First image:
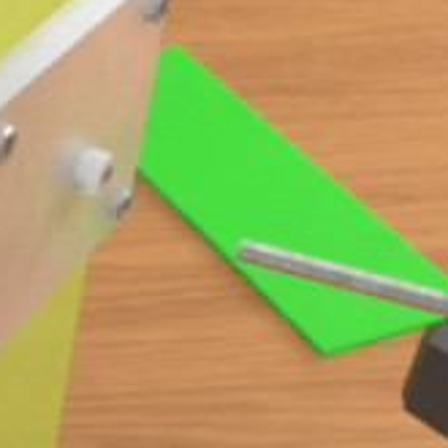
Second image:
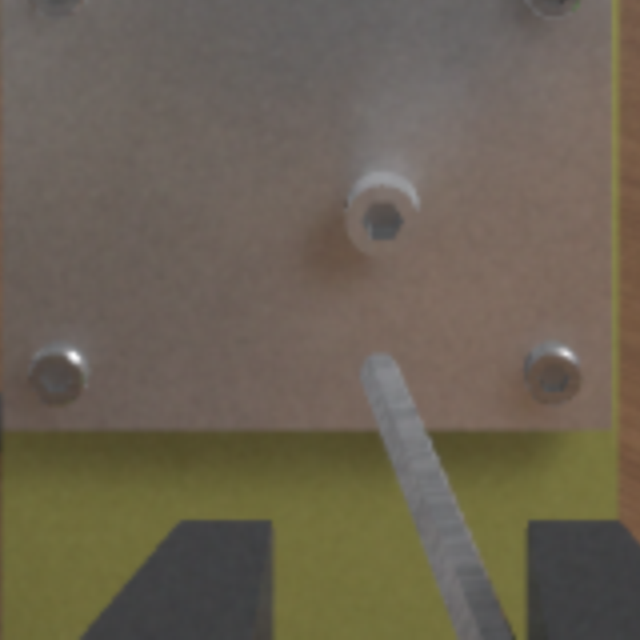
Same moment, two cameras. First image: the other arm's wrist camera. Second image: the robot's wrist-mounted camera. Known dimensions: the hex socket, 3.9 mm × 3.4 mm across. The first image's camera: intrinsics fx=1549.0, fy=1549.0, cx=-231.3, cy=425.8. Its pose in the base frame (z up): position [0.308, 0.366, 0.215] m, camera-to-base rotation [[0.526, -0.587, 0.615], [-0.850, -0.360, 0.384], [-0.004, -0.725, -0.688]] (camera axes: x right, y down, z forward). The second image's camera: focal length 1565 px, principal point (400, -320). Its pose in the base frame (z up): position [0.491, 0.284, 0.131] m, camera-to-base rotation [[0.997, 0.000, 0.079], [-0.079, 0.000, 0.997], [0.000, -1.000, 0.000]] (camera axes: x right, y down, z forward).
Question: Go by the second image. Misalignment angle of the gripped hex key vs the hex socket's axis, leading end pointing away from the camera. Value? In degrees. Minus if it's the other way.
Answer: -1
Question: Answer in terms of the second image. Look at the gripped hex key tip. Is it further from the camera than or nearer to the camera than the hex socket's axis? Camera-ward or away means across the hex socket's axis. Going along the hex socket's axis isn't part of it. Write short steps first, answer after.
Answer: The second image: leading end at (378, 371), hex socket at (382, 221)
The first image: leading end at (237, 249), hex socket at (106, 176)
Let g be the gap along the axis, d the offset away from the second image's camera, and s the offset to the right in the second image
s ≈ 0.1 mm
In the second image it looks 10.8 mm out along the axis: 0.33 g + 0.94 d = 10.8
In the first image it looks 21.5 mm out along the axis: 0.95 g + 0.17 d + 0.26 s = 21.5
Solving: g = 21.9 mm, d = 3.8 mm
So: Further
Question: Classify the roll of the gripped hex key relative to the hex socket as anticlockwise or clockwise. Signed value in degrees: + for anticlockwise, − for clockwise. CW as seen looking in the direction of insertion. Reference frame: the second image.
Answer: 0
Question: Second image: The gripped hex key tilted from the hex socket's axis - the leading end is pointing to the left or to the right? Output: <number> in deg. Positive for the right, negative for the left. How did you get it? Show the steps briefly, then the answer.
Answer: Leading end at (378, 371)
30 mm back along its center line: (473, 604)
If it were straight, that would be at (371, 602)
The difference has a component of 102.0 px to the right
At about 17.42 px/mm, that's 102.0 / 17.42 = 5.9 mm
Its tail end leans asin(5.9 / 30) = 11° that way, so its leading end points to the left
So: -11
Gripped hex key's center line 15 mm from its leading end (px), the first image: (342, 277)
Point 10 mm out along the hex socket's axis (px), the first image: (167, 199)
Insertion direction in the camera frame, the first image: [-0.81, -0.40, 0.43]
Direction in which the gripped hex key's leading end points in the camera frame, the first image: [-0.91, -0.30, 0.30]
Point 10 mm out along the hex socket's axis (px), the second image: (381, 262)
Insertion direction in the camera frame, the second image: [0.00, 0.00, 1.00]
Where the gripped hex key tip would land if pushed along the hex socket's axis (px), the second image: (382, 264)
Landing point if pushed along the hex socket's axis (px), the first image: (102, 198)
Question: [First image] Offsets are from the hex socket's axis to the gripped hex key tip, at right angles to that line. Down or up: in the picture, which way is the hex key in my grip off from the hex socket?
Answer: down
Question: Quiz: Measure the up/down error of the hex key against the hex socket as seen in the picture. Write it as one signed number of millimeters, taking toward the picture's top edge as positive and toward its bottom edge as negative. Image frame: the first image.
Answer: -3.1 mm
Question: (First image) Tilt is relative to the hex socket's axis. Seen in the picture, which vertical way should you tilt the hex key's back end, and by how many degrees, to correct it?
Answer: Down, 6°
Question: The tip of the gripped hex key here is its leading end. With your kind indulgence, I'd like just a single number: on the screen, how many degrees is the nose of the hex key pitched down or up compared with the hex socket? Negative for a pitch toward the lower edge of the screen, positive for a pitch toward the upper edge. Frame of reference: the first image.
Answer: -6°
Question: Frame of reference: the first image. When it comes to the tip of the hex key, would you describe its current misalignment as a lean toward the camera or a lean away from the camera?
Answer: Toward
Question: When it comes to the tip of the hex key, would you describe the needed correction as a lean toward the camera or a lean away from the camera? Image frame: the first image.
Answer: Away
